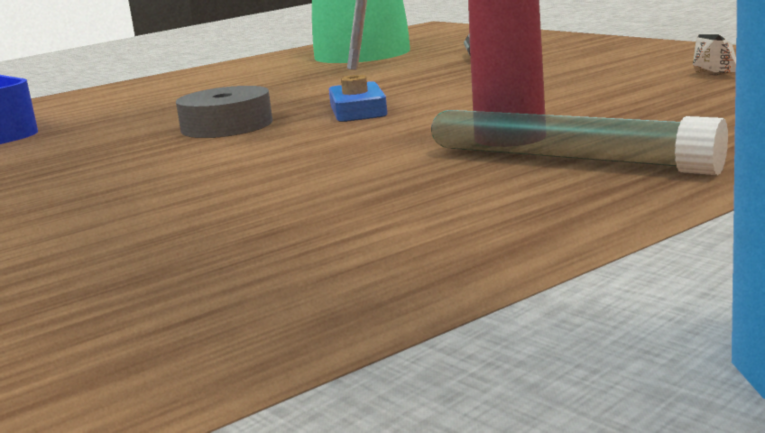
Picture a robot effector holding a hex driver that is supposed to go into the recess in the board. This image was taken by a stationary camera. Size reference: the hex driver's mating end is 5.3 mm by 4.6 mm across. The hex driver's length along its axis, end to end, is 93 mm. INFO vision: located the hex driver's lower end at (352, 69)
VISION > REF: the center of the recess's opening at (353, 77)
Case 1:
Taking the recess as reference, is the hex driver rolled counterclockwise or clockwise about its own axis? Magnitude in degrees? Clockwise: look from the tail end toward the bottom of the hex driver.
Can't tell exactly from this view: probably between 21° clockwise and 22° counterclockwise. I'd look again from closer, or from another side.
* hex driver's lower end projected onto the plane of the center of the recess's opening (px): (353, 77)
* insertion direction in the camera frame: [0.09, 0.94, 0.33]
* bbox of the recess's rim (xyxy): [347, 75, 359, 78]
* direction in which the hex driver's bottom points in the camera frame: [-0.14, 0.95, 0.28]
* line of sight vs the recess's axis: 80°
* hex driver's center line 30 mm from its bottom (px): (360, 6)

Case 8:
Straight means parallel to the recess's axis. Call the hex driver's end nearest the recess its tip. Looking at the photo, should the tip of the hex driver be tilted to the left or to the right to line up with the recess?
To the right.

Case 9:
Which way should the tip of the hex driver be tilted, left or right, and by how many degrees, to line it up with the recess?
Right, 14 degrees

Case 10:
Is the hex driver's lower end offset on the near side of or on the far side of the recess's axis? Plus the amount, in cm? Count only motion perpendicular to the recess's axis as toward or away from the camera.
Can't tell exactly from this view: somewhere between 0.20 cm to the near side and 1.00 cm to the far side. A closer look or another angle would help.
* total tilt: 14°
